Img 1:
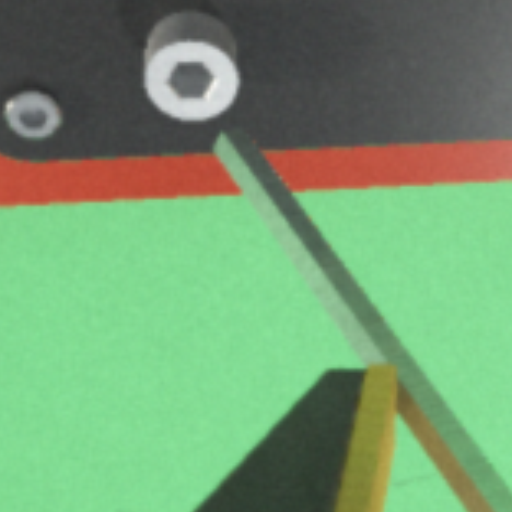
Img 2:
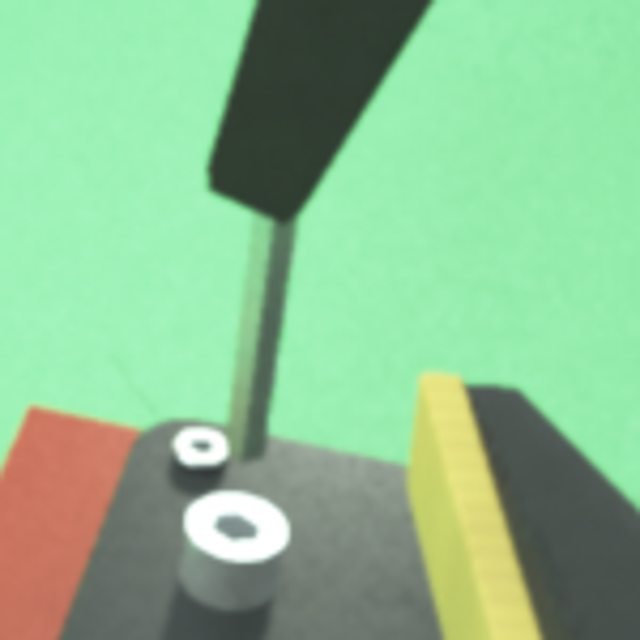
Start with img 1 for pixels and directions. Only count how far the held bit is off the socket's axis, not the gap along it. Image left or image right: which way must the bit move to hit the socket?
Image left

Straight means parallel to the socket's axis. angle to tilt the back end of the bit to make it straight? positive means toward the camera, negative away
-2°

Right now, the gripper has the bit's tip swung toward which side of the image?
Left

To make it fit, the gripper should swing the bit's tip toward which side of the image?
Right

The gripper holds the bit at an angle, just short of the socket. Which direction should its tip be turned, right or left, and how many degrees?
Right, 19 degrees
